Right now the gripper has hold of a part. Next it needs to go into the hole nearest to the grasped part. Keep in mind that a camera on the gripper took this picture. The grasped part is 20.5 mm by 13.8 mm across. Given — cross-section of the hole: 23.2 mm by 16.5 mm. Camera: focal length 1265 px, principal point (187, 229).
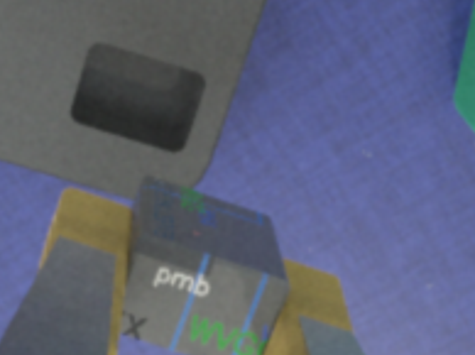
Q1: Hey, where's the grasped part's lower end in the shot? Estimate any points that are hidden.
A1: (193, 236)

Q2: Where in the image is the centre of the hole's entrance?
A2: (137, 98)

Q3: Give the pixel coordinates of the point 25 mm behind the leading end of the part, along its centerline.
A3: (197, 294)

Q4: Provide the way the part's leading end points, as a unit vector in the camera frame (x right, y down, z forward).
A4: [-0.02, -0.30, 0.95]

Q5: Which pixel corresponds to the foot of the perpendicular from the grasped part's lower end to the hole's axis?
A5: (126, 191)

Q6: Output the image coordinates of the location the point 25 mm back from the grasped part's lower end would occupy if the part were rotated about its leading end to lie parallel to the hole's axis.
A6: (195, 302)

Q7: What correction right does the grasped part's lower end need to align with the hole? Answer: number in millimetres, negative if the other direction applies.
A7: -9.9

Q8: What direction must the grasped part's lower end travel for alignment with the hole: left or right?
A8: Left

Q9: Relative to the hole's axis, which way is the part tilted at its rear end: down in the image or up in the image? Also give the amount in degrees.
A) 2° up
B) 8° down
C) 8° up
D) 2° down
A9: A

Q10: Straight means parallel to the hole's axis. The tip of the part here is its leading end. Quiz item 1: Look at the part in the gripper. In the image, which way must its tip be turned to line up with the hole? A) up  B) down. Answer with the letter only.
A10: A

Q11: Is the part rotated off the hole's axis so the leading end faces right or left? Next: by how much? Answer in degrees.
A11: Left, 1°

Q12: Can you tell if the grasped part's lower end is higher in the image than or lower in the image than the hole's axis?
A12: Lower
